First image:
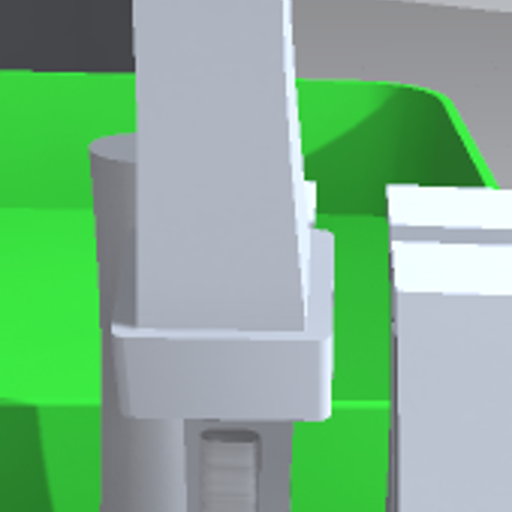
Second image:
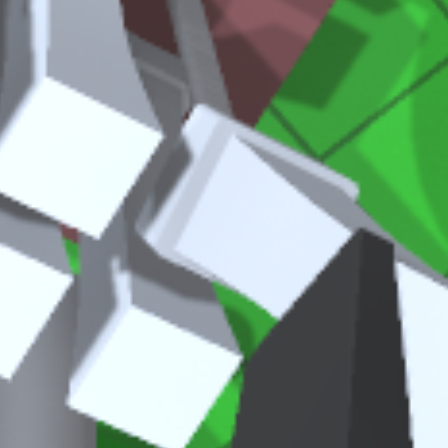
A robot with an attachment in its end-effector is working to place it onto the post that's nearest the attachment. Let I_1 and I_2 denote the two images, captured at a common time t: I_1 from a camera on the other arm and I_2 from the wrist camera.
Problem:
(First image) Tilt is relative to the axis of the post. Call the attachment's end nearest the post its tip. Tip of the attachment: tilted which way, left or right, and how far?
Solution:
2.4° to the right

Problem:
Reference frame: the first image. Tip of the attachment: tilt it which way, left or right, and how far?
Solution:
2.4° to the left

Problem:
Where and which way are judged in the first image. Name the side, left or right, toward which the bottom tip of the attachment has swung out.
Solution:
right

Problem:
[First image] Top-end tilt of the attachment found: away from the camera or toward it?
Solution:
The top end is tilted 17.5° toward the camera.

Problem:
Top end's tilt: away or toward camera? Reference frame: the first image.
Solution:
toward
